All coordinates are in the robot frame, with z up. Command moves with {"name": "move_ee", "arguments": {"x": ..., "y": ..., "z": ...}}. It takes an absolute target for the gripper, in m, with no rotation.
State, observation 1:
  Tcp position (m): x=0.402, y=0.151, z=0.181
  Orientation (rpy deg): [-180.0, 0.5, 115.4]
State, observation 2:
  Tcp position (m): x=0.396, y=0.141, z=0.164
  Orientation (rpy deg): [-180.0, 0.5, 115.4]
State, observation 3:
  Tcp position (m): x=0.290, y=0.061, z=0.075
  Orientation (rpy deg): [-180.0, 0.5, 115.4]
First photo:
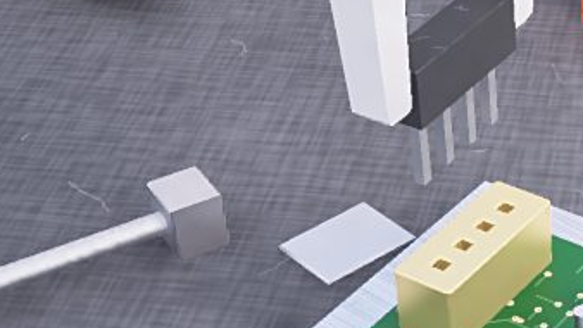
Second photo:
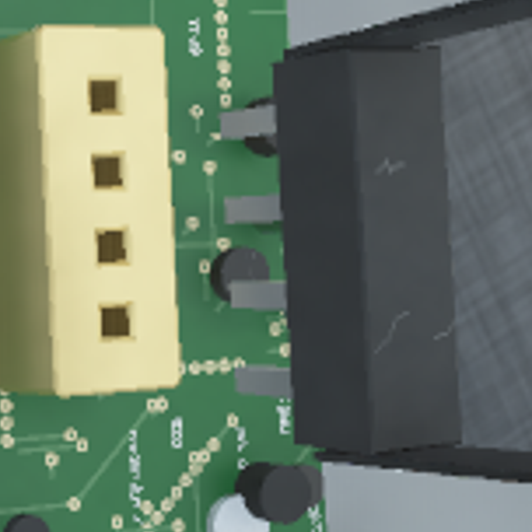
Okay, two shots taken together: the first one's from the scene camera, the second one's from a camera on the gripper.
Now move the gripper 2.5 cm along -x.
{"name": "move_ee", "arguments": {"x": 0.265, "y": 0.061, "z": 0.075}}
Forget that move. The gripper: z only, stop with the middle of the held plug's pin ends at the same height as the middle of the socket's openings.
{"name": "move_ee", "arguments": {"x": 0.290, "y": 0.061, "z": 0.050}}
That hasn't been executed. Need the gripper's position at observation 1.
x=0.402, y=0.151, z=0.181
